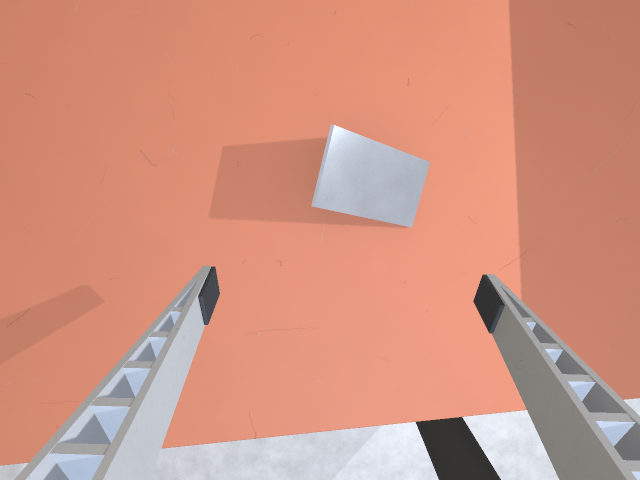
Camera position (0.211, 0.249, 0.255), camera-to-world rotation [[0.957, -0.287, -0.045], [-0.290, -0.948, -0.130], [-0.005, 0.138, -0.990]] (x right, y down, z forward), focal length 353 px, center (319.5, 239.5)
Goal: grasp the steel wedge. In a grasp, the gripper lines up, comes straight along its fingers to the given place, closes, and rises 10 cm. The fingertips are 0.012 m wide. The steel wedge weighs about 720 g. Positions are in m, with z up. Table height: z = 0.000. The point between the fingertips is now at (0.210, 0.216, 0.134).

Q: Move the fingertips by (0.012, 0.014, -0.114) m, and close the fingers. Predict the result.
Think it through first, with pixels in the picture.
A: Open fingertips: (278, 212) and (415, 216)
Their height above the table: 0.020 m
Way in: clear.
The fingers overlap it by 0.011 m from their tips.
They meet a corner or a slope.
That's too steep for friction to hold.
Answer: It slips out as the fingers close.
